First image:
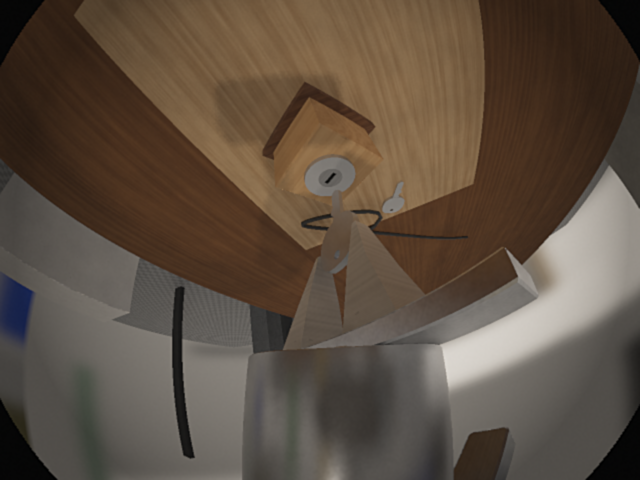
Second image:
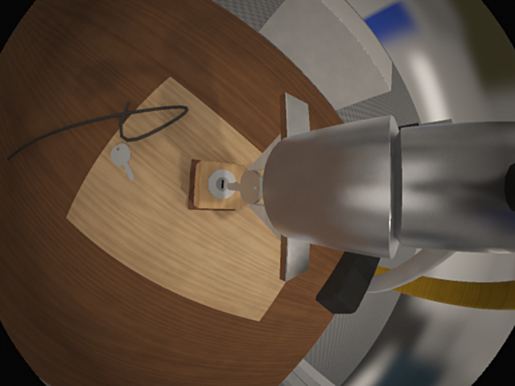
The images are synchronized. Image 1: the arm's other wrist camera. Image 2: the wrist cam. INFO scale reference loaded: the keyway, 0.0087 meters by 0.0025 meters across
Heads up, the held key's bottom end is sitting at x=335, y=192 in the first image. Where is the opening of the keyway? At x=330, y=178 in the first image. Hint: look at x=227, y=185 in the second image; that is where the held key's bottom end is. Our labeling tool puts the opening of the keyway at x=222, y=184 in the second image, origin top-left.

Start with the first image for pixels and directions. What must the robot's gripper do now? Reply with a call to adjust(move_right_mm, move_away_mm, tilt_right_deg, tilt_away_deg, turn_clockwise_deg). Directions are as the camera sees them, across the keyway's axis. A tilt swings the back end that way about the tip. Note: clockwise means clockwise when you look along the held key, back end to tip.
adjust(-0.2, 1.7, 7, 12, 4)
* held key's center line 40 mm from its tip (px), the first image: x=339, y=250
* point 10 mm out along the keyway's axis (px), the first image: x=334, y=190
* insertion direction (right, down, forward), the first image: [-0.18, -0.81, 0.56]
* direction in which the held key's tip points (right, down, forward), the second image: [-0.65, -0.05, 0.76]
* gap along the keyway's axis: 13.5 mm
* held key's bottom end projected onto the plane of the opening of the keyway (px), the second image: x=223, y=185
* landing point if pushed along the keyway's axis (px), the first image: x=330, y=176
